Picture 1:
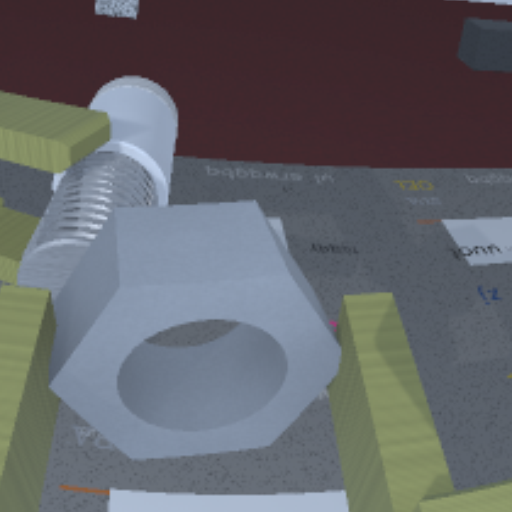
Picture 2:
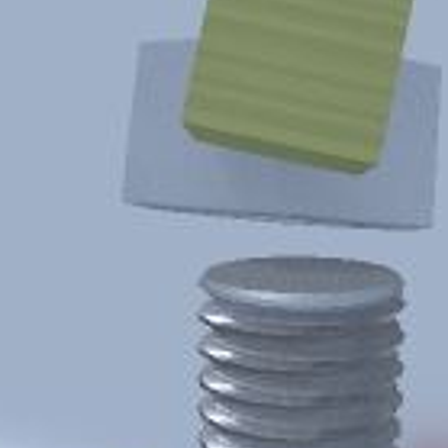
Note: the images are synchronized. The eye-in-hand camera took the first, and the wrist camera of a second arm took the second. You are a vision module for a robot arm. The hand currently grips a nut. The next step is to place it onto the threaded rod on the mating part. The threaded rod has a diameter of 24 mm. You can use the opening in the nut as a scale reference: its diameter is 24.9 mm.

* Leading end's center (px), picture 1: (184, 296)
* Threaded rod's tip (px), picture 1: (78, 294)
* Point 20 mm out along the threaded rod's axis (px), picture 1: (56, 364)
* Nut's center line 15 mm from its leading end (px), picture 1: (197, 356)
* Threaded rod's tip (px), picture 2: (301, 273)
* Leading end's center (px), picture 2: (278, 219)
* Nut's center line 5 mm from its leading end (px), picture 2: (281, 183)
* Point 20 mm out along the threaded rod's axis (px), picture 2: (304, 96)
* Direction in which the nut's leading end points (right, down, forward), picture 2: [-0.08, 0.96, -0.25]
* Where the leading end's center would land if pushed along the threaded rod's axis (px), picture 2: (277, 245)
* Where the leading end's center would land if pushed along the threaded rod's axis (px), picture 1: (185, 285)
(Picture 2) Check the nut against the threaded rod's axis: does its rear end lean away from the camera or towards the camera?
Away
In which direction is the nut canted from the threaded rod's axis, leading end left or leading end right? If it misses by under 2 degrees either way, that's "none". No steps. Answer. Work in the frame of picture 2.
Left
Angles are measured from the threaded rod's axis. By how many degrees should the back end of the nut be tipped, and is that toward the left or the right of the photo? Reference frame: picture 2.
4°, toward the left.
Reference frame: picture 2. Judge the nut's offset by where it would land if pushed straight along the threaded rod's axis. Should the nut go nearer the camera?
Yes
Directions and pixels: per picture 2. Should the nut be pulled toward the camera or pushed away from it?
pulled
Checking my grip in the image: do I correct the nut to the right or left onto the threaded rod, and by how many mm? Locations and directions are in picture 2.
Right, 3 mm
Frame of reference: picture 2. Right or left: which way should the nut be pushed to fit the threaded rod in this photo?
It should be pushed to the right.
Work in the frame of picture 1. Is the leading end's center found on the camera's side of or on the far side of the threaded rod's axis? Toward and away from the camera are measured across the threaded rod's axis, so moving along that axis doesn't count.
Camera's side
